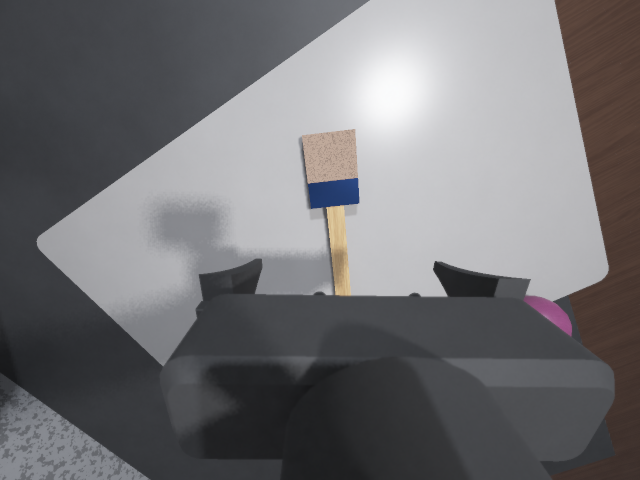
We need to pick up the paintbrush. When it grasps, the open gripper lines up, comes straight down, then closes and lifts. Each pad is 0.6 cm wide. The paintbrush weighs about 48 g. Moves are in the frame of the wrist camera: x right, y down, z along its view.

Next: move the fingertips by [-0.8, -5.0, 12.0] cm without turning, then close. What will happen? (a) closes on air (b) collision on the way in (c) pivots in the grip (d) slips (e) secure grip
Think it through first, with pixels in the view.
Open fingertips: [280, 204] and [374, 206]
Their height above the table: 0.8 cm
Way in: clear.
The fingers overlap it by 0.5 cm from their tips.
Width at the pads: 3.5 cm
Once gripped, the pads press on it about 10° from head-on.
Weight: about 48 g
Center of mass: [335, 208], 0.6 cm horizontally from the middle of where it's gripped
The pads can hold that.
Answer: e

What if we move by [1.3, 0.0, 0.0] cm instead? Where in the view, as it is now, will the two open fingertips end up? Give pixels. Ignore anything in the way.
[284, 263] and [455, 265]

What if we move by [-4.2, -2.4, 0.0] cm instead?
[189, 221] and [361, 224]

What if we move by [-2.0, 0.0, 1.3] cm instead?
[234, 261] and [392, 263]

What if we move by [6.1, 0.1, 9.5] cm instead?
[349, 254] and [453, 256]
